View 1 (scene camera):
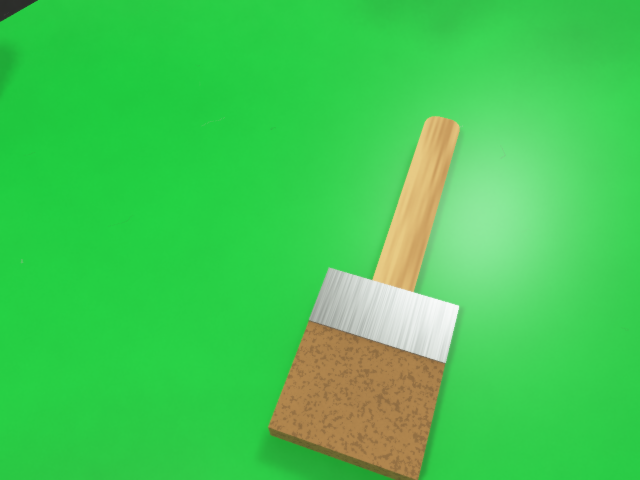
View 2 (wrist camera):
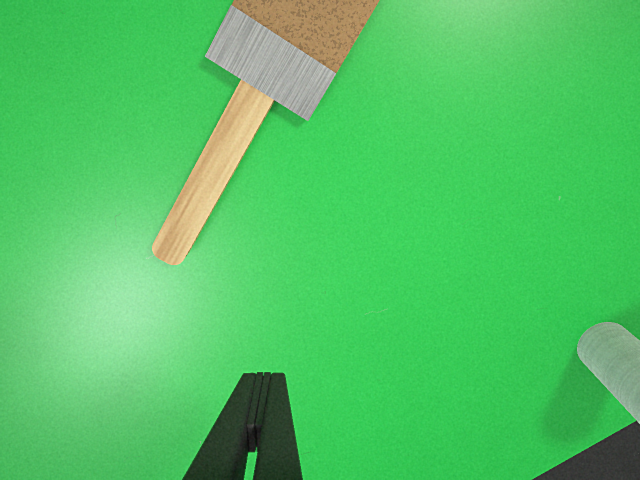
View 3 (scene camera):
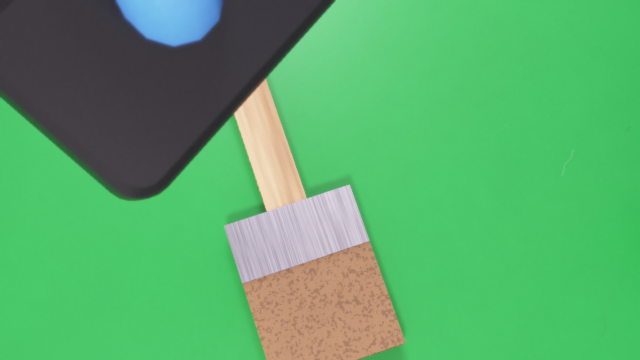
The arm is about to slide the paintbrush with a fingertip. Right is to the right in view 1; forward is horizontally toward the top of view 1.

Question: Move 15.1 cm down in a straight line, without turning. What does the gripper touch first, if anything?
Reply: Nothing
